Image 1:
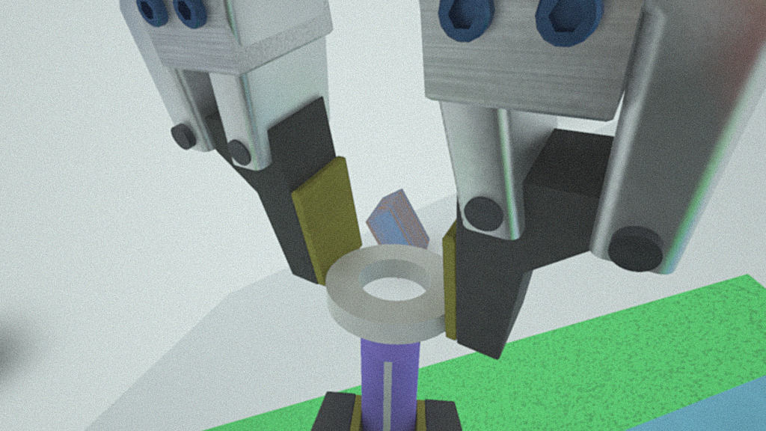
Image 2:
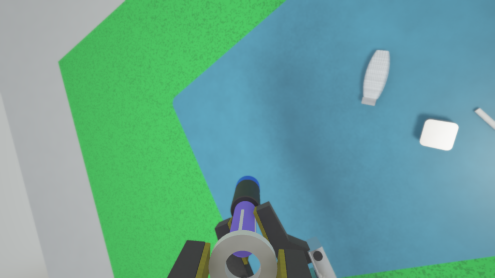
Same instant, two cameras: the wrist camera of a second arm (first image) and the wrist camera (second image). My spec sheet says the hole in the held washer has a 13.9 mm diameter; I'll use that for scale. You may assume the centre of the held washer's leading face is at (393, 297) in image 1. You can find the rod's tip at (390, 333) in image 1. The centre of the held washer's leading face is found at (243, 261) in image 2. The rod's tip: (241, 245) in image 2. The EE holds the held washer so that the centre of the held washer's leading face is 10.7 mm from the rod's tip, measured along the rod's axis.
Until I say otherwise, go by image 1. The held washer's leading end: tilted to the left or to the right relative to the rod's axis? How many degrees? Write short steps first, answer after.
Leading end at (393, 297)
10 mm back along its center line: (395, 253)
If it were straight, that would be at (395, 254)
The difference has a component of 0.5 px to the right
At about 5.38 px/mm, that's 0.5 / 5.38 = 0.1 mm
Its tail end leans asin(0.1 / 10) = 1° that way, so its leading end points to the left
Answer: Left, 1°

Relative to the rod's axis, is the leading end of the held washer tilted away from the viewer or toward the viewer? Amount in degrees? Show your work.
If it were straight, the held washer would be seen about 52° from end-on
It's seen about 53° from end-on
Its tail end leans 53 - 52 = 1° away from the viewer, so its leading end points toward the viewer
Answer: Toward, 1°

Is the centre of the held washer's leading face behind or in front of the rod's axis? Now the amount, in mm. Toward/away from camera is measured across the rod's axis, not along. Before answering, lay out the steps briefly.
Image 1: leading end at (393, 297), rod at (390, 333)
Image 2: leading end at (243, 261), rod at (241, 245)
Let g be the gap along the axis, d the offset away from image 1's camera, and s the offset to the right in image 1
s ≈ 0.5 mm
In image 1 it looks 6.8 mm out along the axis: 0.74 g + 0.68 d = 6.8
In image 2 it looks 5.9 mm out along the axis: 0.47 g - 0.76 d - 0.46 s = 5.9
Solving: g = 10.6 mm, d = -1.5 mm
Answer: In front, 1.5 mm
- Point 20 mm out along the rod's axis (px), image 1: (392, 252)
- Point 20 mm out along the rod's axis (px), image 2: (239, 272)
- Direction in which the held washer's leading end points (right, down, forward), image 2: [0.03, -0.08, 1.00]
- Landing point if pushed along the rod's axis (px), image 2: (244, 248)
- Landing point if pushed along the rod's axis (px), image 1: (392, 338)
